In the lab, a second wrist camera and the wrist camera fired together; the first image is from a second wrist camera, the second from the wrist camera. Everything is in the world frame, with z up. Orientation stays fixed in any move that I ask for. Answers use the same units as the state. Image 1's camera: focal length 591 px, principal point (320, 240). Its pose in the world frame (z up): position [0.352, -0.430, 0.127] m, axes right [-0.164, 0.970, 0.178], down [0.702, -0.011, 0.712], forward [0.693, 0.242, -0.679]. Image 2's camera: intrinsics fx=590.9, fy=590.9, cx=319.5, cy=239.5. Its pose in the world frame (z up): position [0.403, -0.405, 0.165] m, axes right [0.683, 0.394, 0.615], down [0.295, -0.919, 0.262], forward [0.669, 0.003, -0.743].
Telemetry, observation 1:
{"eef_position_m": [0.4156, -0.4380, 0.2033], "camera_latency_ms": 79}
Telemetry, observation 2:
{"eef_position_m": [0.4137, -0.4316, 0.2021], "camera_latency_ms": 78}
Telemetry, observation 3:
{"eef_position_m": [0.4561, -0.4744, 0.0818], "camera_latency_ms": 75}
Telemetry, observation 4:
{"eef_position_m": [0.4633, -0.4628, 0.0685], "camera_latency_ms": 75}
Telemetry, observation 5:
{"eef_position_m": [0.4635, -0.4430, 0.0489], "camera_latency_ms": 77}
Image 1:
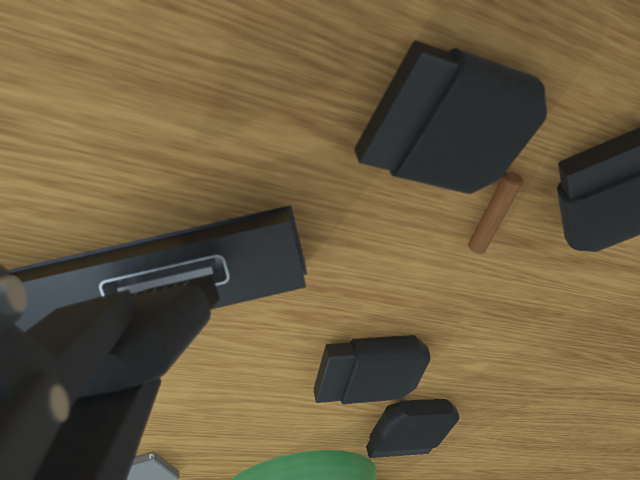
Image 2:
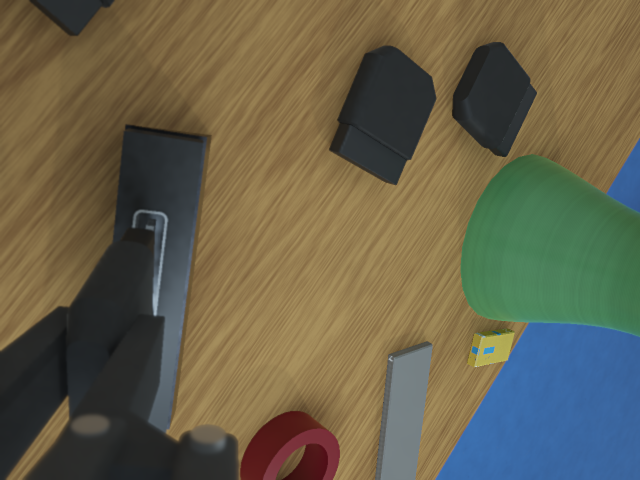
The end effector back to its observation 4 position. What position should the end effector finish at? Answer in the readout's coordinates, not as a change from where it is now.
[0.4633, -0.4628, 0.0685]
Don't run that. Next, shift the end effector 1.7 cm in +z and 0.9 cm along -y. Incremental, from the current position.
[0.0000, -0.0090, 0.0170]
